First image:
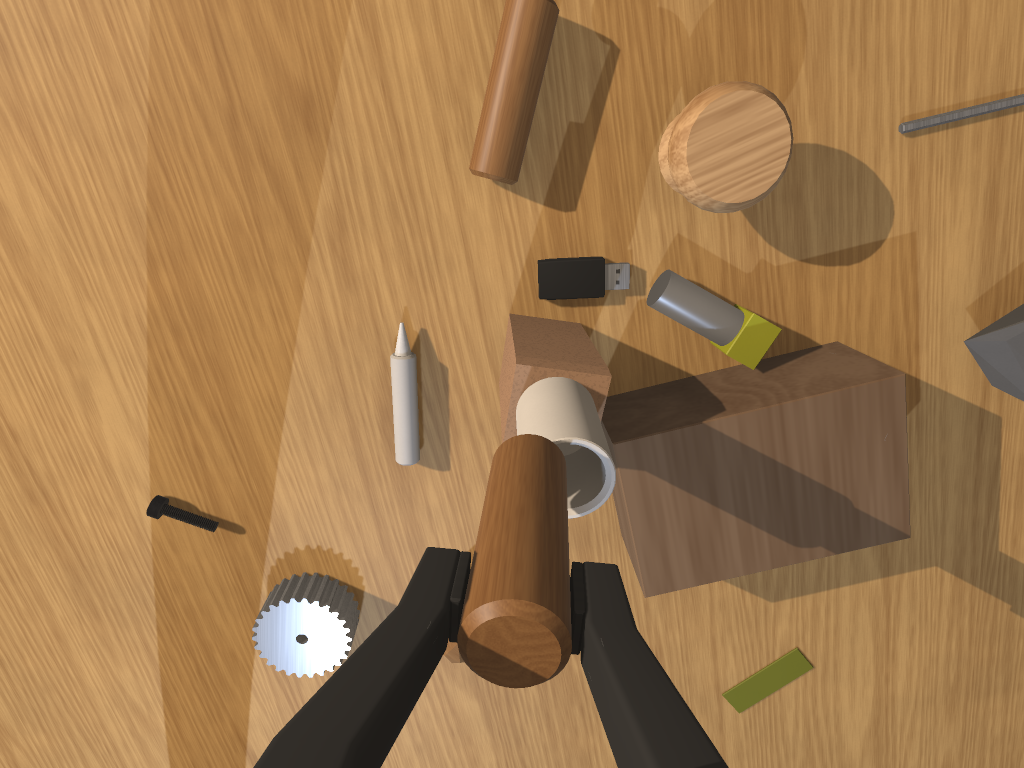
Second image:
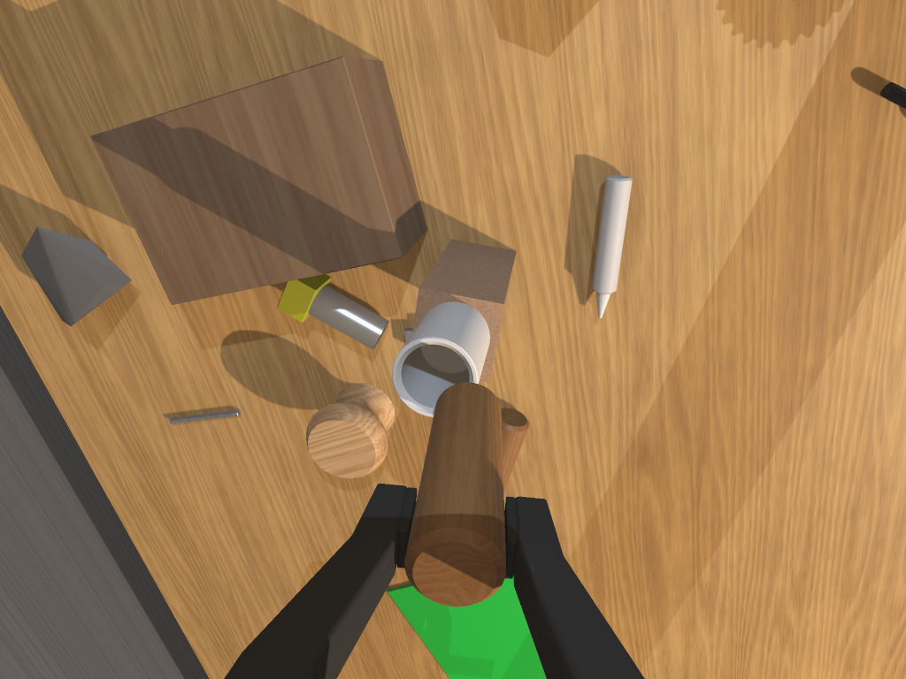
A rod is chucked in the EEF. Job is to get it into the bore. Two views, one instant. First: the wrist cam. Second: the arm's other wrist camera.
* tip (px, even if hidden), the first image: (529, 464)
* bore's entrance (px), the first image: (568, 480)
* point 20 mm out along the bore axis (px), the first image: (575, 520)
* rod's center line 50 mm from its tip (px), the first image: (519, 577)
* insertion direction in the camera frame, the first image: [-0.02, -0.42, 0.91]
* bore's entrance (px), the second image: (434, 378)
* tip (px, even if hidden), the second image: (468, 408)
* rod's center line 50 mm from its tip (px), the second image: (460, 509)
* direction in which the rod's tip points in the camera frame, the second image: [0.07, -0.37, 0.92]
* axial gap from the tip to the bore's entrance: 3.8 mm
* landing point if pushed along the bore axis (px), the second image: (469, 403)
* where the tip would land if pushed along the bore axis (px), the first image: (528, 457)

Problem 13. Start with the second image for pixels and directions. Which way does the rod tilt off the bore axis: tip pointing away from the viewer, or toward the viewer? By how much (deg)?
toward, 1°

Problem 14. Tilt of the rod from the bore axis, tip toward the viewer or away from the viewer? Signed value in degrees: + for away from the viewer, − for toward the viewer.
-1

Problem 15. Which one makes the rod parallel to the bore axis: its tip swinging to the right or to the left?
right

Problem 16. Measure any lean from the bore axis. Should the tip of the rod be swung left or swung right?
It should be swung right.

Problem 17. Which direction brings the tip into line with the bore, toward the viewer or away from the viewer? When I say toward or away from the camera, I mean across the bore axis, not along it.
toward

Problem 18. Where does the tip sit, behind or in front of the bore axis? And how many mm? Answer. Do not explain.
behind, 4.1 mm

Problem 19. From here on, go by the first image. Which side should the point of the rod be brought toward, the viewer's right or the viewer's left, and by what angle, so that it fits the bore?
The viewer's left, 5°

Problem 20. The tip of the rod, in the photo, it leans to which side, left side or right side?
right
